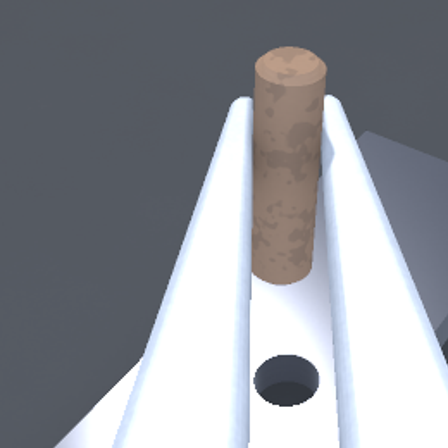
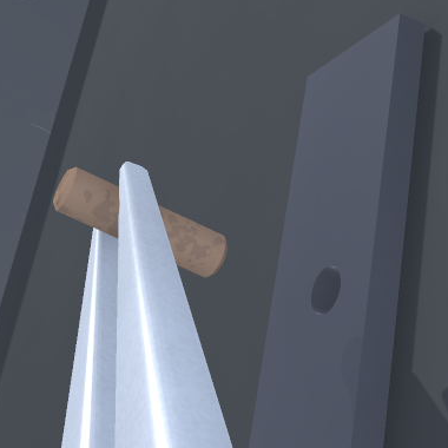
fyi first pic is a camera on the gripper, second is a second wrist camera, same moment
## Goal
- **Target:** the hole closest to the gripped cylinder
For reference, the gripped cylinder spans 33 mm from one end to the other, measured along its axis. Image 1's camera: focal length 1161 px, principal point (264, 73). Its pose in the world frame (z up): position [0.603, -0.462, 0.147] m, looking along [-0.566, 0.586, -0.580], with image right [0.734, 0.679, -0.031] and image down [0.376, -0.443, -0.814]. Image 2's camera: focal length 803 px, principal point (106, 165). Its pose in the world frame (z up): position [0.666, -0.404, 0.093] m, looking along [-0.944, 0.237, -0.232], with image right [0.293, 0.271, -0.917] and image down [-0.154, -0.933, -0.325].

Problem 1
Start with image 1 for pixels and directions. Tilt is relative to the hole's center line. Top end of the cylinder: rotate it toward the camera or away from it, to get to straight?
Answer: Toward

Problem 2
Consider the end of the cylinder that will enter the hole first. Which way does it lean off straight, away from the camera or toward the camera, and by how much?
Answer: Toward the camera, 4°

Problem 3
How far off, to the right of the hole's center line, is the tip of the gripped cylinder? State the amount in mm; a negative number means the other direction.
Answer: -0.5

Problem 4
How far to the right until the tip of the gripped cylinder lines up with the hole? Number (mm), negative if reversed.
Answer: 0.5

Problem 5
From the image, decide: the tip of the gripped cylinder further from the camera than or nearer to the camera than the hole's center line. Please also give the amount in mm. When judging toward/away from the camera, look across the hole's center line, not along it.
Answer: nearer, 0.7 mm

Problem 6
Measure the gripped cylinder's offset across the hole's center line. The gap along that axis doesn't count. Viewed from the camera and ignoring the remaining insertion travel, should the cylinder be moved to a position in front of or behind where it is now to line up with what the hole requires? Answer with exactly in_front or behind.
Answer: behind

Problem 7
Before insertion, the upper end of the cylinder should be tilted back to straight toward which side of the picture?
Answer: Left

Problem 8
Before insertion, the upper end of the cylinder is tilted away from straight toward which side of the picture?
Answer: Right
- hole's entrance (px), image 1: (286, 379)
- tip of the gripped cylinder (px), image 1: (279, 268)
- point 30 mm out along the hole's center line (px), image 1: (282, 233)
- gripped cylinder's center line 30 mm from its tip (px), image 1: (289, 84)
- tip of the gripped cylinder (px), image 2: (217, 258)
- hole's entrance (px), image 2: (325, 290)
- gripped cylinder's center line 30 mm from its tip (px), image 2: (78, 194)
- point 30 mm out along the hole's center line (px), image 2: (191, 244)
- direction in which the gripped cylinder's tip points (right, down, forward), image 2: [0.89, 0.42, 0.21]
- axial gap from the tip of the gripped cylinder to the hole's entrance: 24.1 mm
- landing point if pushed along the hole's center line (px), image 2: (325, 294)
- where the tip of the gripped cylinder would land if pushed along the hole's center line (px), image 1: (283, 383)
